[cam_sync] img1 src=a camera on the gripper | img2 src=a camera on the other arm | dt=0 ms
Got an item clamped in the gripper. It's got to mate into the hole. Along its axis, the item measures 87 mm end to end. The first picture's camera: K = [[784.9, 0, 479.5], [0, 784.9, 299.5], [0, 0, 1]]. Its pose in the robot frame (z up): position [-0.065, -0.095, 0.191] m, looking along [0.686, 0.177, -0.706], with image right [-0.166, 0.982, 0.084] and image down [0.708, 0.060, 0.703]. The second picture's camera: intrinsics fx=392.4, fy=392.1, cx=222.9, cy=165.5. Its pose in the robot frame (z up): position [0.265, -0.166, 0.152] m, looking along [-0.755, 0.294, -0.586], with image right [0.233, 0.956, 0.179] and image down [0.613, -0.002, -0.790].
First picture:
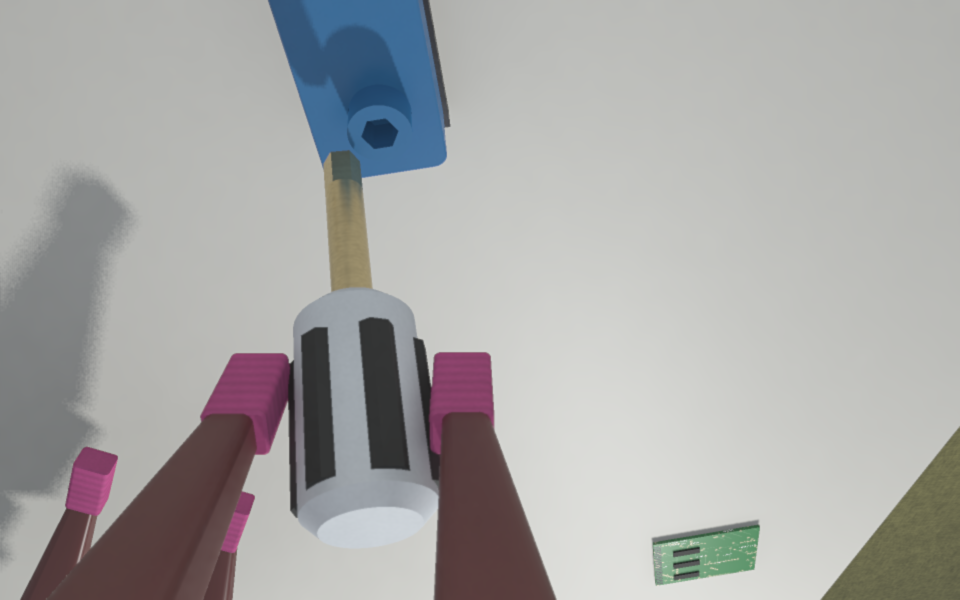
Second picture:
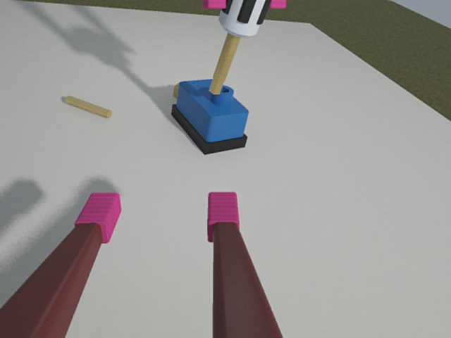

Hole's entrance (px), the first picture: (379, 134)
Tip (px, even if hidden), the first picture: (341, 161)
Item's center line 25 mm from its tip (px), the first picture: (348, 243)
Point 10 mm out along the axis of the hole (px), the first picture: (379, 159)
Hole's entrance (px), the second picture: (223, 89)
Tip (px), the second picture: (214, 91)
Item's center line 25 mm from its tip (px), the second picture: (226, 58)
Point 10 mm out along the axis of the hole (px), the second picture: (226, 76)
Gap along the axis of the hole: 2 mm
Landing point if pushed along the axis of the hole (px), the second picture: (213, 94)
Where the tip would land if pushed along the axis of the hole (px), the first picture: (341, 156)

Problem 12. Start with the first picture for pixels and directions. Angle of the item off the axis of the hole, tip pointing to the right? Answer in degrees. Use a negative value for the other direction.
-6

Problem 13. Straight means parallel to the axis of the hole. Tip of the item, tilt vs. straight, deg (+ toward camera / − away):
8°

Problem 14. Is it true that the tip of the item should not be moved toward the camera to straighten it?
Yes

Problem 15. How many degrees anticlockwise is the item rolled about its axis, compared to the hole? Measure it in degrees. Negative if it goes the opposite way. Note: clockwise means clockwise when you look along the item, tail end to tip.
-8

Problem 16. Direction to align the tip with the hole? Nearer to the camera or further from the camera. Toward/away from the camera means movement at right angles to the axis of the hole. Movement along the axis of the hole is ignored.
Nearer

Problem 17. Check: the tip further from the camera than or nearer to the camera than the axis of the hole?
Further
